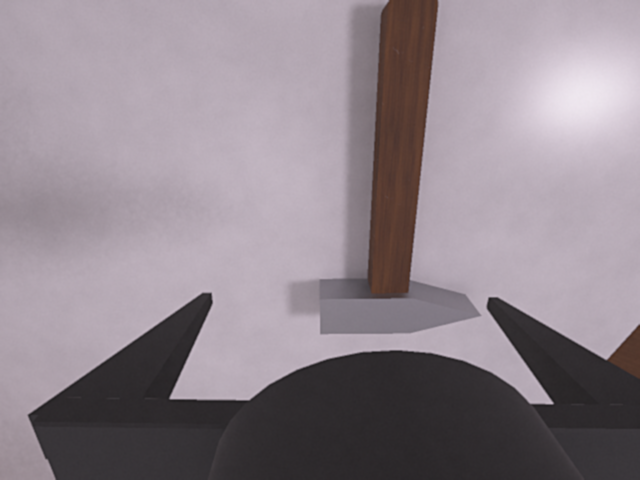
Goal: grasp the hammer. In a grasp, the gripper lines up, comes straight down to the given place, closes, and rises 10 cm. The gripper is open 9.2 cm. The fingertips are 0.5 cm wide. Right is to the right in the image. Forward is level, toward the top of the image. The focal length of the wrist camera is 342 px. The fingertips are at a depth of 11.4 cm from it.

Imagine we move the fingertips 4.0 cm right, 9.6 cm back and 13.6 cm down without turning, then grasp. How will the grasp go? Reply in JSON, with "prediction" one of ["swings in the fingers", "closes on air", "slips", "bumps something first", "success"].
{"prediction": "bumps something first"}

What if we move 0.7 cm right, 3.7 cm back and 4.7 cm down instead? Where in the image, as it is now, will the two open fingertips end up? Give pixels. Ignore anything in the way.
(262, 311) and (445, 314)

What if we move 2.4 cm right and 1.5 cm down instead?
(289, 275) and (533, 280)

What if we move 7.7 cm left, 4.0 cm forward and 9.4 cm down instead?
(111, 142) and (281, 145)

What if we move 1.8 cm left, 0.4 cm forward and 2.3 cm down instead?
(182, 256) and (416, 260)
